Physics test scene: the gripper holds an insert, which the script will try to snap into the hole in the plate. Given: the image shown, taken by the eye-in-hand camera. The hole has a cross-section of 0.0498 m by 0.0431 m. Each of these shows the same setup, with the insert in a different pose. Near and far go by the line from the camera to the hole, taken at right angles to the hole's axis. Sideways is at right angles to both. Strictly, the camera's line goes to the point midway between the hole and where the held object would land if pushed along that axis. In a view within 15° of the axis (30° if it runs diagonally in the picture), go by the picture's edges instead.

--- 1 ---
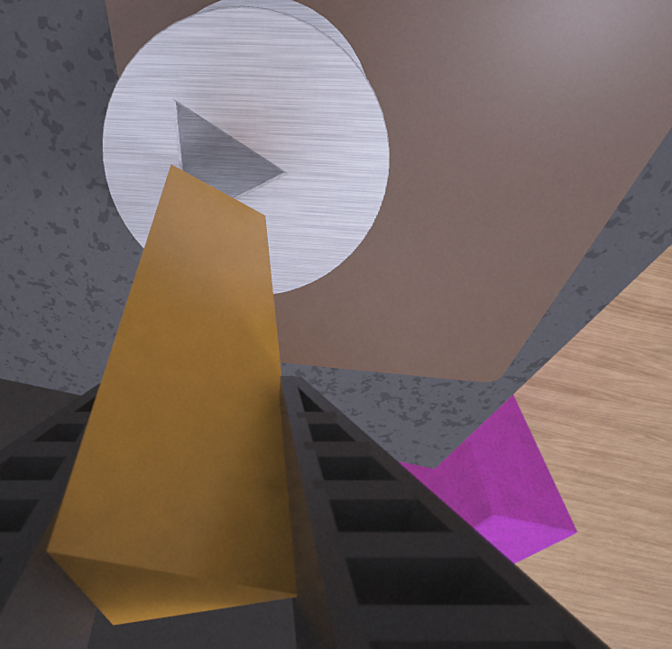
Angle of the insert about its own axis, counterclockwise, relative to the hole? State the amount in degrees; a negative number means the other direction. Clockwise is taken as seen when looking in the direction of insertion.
0.0

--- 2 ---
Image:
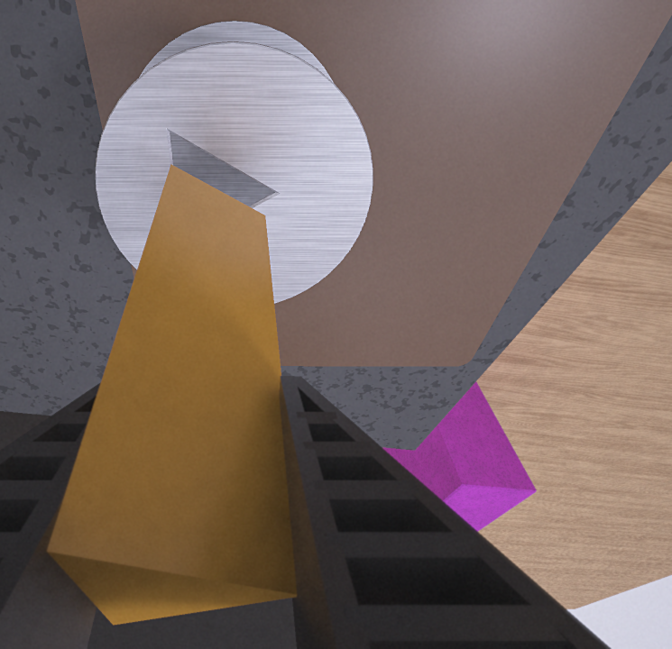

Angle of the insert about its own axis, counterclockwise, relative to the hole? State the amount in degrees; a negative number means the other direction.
0.0

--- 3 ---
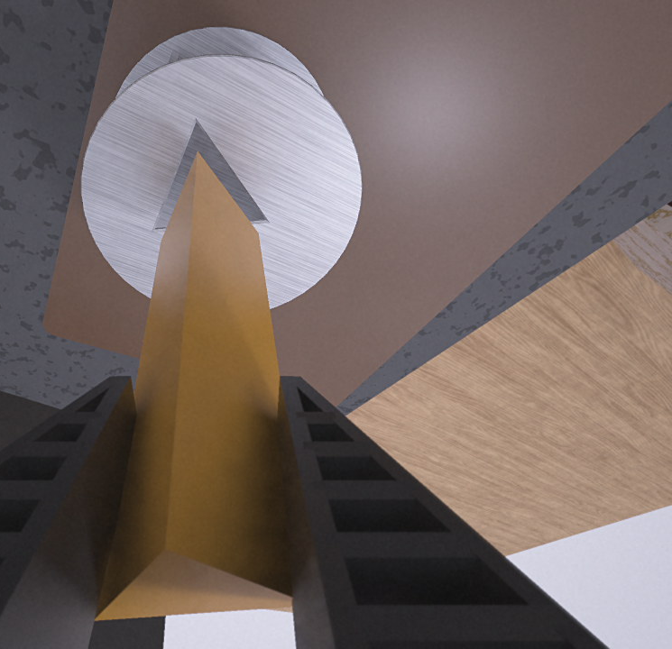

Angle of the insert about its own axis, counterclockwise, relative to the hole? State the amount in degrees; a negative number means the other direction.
0.0

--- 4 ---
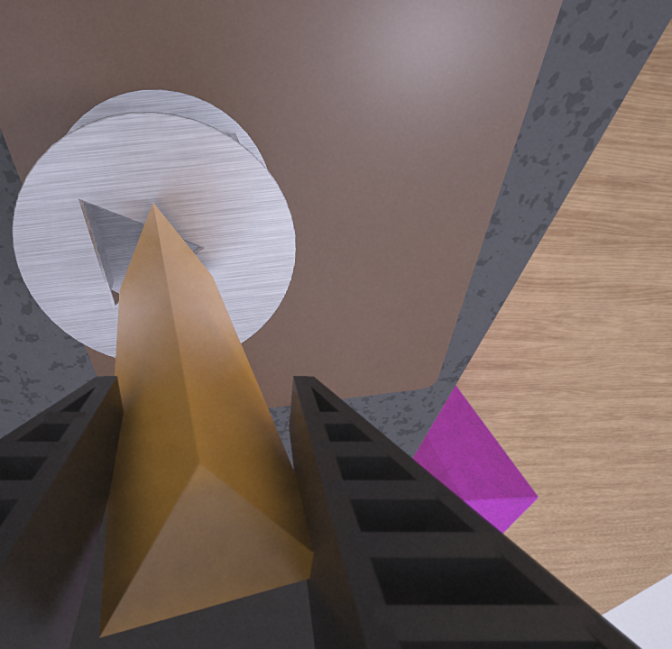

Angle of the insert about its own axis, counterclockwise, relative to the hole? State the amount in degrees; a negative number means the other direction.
-31.3

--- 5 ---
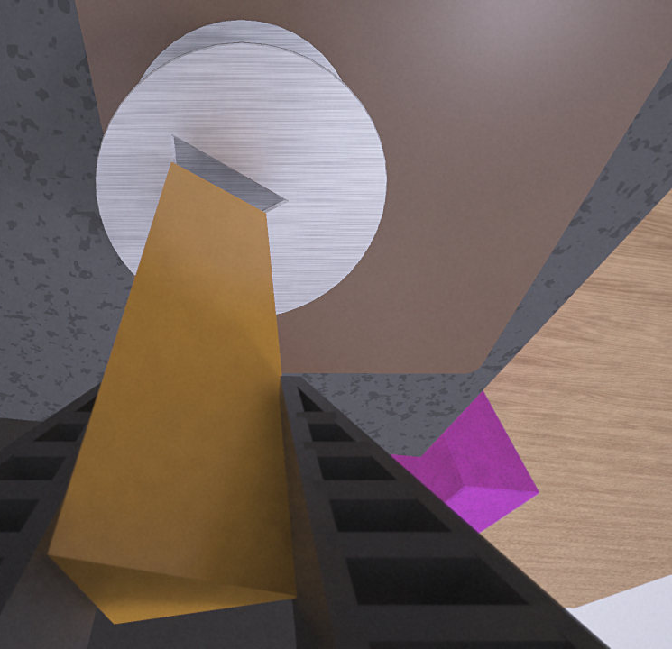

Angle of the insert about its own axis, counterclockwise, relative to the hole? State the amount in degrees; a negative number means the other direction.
0.0

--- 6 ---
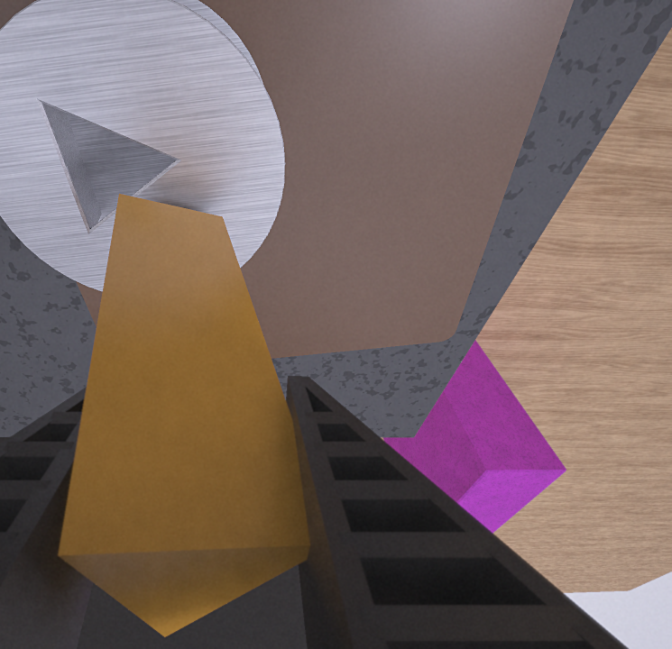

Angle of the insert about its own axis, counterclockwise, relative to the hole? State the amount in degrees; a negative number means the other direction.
+6.9
